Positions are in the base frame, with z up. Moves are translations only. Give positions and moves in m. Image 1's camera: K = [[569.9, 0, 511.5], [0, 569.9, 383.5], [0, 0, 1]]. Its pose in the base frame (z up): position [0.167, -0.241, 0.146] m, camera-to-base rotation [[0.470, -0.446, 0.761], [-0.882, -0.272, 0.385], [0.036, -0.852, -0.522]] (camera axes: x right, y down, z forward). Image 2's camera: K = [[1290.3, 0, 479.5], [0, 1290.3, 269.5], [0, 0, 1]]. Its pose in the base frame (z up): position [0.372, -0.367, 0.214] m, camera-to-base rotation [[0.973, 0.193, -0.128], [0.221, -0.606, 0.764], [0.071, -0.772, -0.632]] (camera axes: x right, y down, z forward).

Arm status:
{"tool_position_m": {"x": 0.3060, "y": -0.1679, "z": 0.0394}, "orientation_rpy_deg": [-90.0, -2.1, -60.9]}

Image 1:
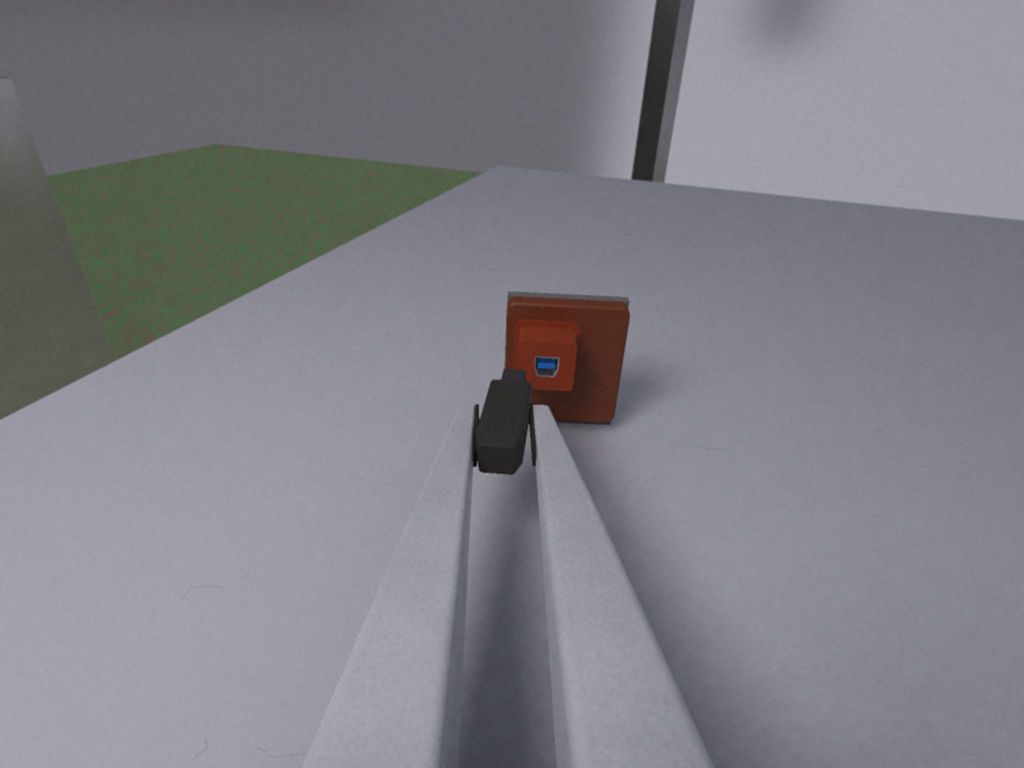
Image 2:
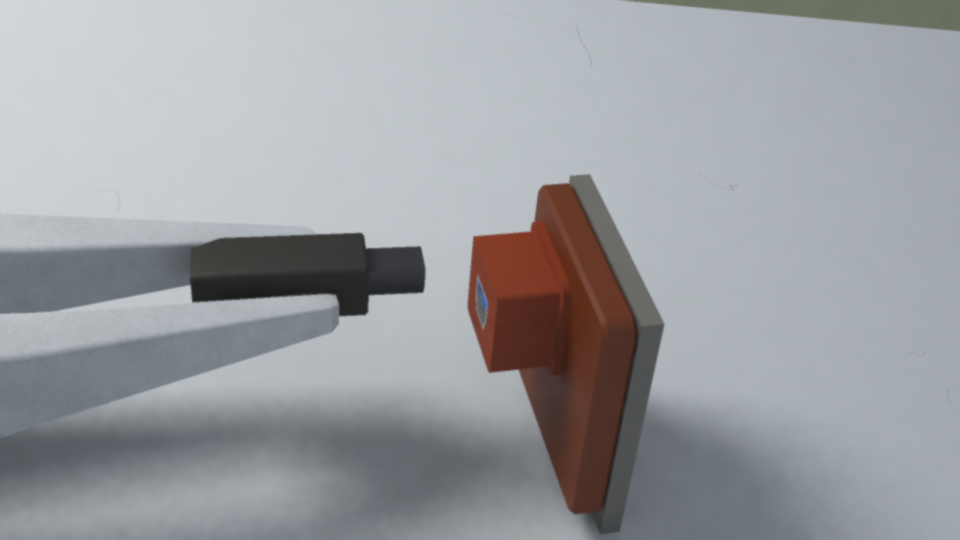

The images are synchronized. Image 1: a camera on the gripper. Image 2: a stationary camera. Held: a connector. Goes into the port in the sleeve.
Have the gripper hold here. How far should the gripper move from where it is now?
{"x": 0.0000, "y": 0.0000, "z": 0.0000}
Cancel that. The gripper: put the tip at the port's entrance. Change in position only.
{"x": 0.0141, "y": -0.0061, "z": -0.0005}
